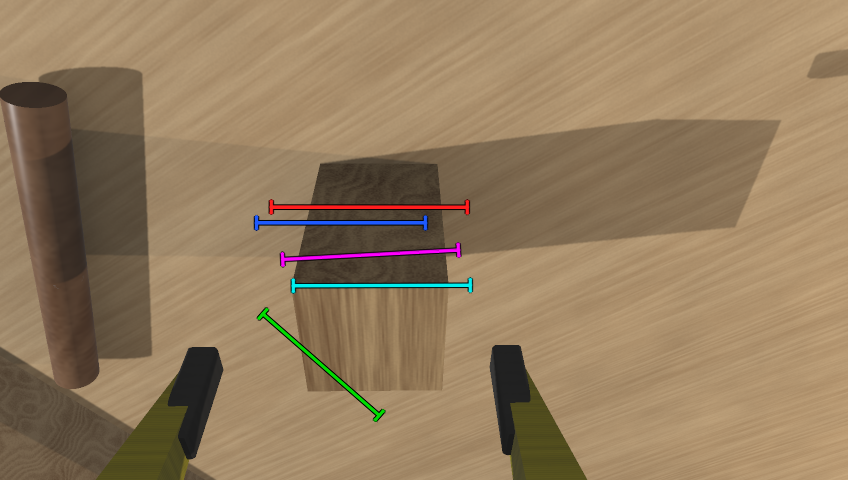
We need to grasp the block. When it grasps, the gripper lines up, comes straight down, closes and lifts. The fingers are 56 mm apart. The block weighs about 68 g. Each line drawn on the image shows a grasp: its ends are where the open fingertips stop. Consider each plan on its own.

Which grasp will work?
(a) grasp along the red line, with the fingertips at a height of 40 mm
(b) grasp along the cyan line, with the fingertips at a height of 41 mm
(b)
